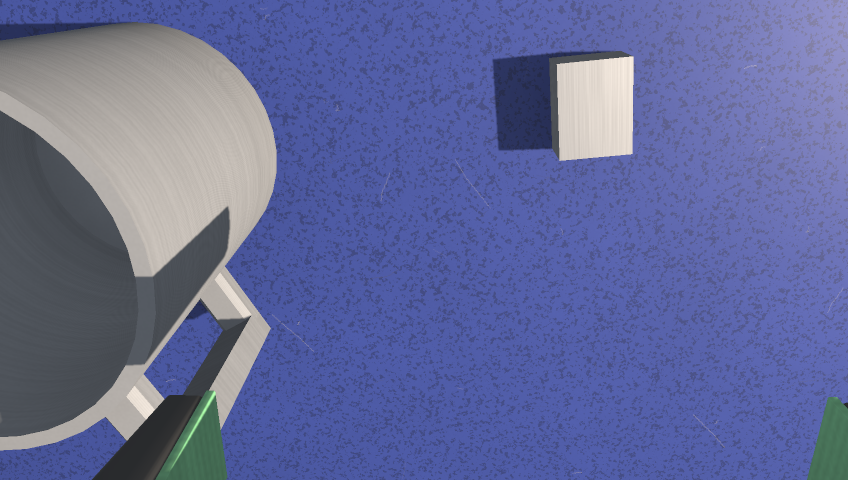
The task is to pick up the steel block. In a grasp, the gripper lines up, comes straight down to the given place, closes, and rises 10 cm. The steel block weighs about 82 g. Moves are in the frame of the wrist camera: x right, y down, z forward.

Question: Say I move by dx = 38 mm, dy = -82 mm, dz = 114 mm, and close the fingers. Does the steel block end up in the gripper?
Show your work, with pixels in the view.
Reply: Open fingertips: [453, 65] and [720, 64]
Their height above the table: 7 mm
Way in: clear.
The fingers overlap it by 8 mm from their tips.
Width at the pads: 22 mm
Once gripped, the pads press on it head-on.
Weight: about 82 g
Center of mass: [590, 105], 12 mm horizontally from the middle of where it's gripped
The pads can hold that.
Answer: Yes

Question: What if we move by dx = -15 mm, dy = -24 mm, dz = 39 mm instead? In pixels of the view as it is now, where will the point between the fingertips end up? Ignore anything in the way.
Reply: [414, 255]

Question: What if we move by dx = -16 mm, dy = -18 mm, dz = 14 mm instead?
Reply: [401, 299]

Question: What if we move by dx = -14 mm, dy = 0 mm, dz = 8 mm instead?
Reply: [416, 422]

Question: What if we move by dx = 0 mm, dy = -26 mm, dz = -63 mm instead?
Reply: [711, 275]

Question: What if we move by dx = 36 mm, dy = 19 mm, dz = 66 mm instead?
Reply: [626, 435]

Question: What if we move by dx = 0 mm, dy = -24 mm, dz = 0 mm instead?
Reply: [514, 263]
